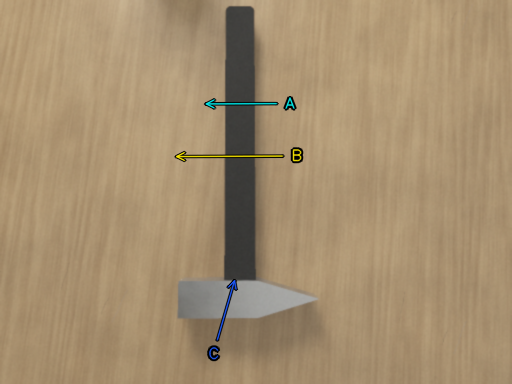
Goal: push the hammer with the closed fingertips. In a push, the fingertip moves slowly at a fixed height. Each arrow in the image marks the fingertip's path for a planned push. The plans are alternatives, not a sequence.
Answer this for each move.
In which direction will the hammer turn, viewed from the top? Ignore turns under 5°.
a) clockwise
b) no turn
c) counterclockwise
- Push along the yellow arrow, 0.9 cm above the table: c
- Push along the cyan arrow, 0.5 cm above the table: c
